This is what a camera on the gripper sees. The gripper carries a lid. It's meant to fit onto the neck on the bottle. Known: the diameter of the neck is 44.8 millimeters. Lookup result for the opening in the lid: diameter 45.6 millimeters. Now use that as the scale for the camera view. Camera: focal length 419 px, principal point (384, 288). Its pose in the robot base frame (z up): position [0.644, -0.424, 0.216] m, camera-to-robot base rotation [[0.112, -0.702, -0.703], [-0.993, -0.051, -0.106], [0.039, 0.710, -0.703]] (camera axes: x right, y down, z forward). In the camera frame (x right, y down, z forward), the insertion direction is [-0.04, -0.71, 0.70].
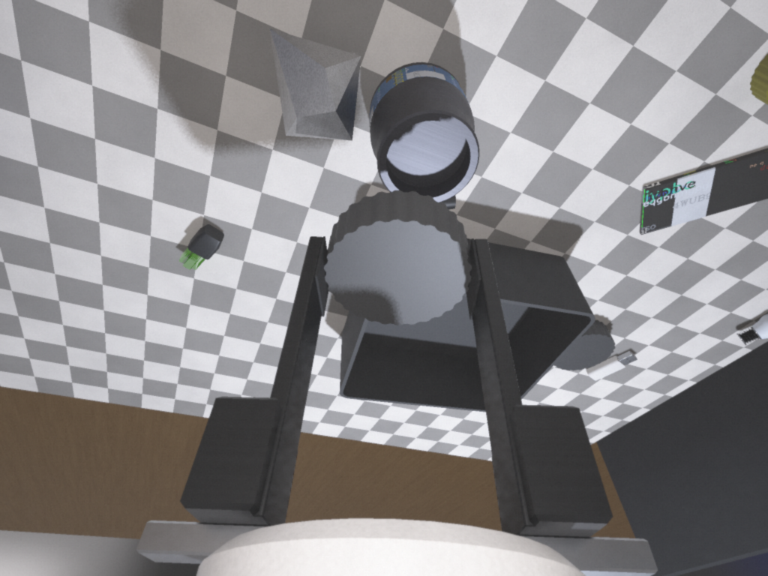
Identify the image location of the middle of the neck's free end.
(428, 162)
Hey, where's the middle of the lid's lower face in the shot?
(398, 248)
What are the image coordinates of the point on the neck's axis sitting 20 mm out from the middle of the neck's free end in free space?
(434, 187)
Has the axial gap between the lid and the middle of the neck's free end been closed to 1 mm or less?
no
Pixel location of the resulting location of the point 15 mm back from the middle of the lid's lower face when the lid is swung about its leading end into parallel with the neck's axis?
(400, 276)
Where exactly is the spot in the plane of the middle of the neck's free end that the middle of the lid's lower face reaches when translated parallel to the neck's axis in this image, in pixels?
(391, 183)
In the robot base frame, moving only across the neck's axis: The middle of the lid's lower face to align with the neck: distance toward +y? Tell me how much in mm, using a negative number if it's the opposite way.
-14.6
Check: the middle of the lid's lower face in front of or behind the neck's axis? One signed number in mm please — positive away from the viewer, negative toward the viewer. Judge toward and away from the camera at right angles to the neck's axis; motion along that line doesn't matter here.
7.1
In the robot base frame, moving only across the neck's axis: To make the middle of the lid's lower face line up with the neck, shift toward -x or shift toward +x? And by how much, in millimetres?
+x, 11.8 mm
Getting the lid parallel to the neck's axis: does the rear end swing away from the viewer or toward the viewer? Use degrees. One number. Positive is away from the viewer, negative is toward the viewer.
-0.1
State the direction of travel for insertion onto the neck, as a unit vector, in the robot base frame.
[0.00, 0.00, -1.00]
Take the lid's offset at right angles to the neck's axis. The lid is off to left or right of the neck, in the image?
Left
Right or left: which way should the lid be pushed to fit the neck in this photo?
It should be pushed to the right.
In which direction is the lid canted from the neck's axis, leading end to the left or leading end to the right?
right
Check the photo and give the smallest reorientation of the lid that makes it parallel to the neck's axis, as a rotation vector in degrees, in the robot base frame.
[4, 1, 0]
